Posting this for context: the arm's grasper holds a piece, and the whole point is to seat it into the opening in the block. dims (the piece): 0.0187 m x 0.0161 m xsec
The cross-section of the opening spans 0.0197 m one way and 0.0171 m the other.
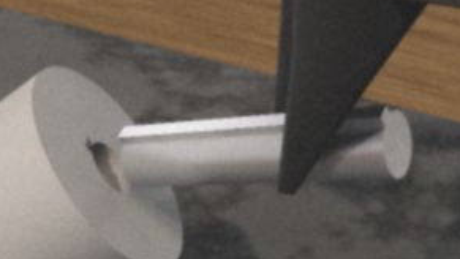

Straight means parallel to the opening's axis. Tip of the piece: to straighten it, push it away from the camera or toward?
Toward
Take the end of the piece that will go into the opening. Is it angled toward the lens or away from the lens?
Away from the lens
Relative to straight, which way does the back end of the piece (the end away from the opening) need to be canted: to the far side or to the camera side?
Far side
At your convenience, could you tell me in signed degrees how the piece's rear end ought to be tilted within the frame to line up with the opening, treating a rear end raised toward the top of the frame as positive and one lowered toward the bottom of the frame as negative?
+23°
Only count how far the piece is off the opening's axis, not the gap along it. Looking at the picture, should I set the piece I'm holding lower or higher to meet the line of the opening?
higher
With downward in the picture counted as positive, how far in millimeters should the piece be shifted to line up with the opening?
-2.3 mm
